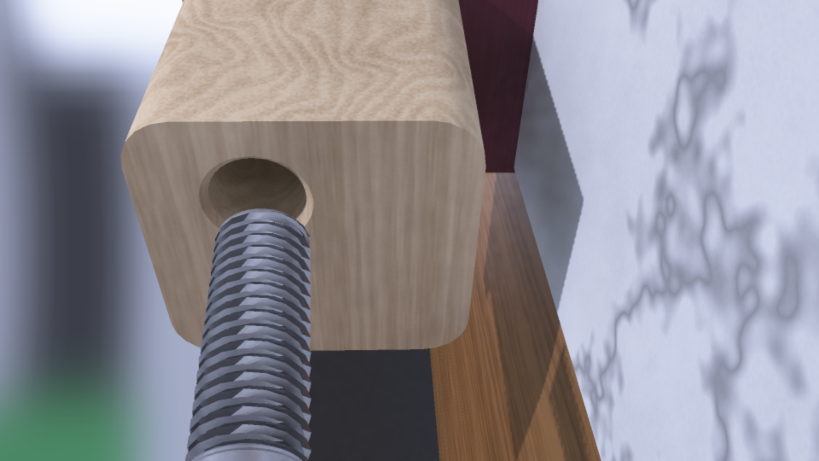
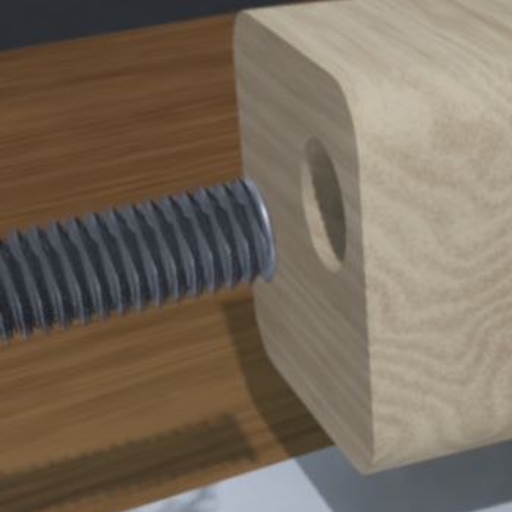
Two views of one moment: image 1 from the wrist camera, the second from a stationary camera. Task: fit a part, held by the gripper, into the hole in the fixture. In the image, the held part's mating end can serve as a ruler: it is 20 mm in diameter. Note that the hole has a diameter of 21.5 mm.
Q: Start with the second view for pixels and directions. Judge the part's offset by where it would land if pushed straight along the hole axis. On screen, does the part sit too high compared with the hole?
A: No

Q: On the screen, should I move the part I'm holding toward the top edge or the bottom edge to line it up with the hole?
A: top

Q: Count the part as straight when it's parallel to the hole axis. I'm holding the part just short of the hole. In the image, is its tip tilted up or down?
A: Up

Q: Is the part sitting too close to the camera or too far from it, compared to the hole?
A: Too far
